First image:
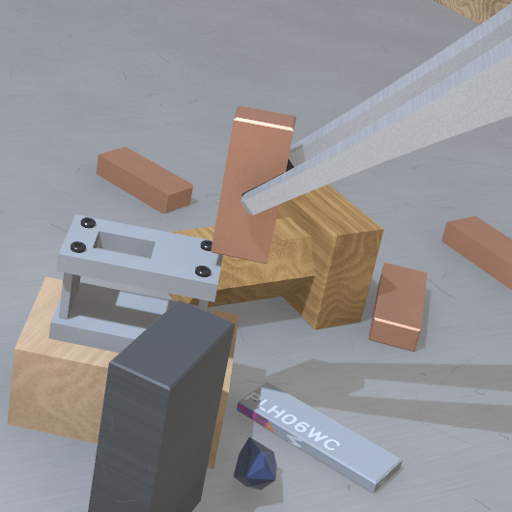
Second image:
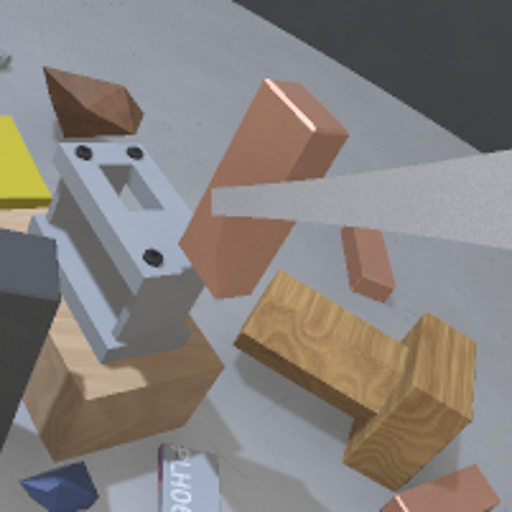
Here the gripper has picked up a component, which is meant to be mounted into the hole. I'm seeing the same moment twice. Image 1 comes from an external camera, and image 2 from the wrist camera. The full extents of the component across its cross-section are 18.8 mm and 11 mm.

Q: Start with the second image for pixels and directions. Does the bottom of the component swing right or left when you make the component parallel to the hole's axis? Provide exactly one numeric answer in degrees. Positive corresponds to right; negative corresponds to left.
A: -0.7

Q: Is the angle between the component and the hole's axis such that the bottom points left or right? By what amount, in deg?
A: Right, 0.7 degrees

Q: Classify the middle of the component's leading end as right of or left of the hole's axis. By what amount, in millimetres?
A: Right, 29.0 mm

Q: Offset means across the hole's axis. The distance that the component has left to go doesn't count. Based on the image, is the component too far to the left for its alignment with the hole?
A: No

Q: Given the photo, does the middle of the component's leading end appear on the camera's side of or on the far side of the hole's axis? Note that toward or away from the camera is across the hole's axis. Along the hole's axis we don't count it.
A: Camera's side

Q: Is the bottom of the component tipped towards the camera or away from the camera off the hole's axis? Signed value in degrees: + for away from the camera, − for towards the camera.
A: 0.3
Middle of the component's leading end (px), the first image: (240, 251)
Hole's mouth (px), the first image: (124, 244)
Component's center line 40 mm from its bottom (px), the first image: (260, 143)
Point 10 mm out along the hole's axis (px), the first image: (128, 219)
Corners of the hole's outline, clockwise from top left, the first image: (98, 231), (155, 241), (150, 259), (92, 247)
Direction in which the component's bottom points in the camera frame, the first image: [-0.09, 0.89, 0.44]
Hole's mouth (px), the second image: (130, 186)
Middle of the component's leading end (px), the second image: (212, 271)
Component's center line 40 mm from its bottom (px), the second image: (287, 140)
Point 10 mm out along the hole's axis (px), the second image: (143, 158)
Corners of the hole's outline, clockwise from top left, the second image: (97, 164), (132, 164), (164, 209), (128, 211)
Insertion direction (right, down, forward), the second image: [-0.42, 0.75, 0.51]
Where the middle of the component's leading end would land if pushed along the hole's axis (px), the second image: (203, 287)
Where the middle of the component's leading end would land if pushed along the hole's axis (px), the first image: (237, 265)

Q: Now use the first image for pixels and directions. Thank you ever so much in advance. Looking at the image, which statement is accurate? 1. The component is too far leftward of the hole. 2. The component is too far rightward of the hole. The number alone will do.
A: 2

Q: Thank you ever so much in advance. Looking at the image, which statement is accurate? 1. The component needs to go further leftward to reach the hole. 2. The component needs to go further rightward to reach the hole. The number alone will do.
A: 1
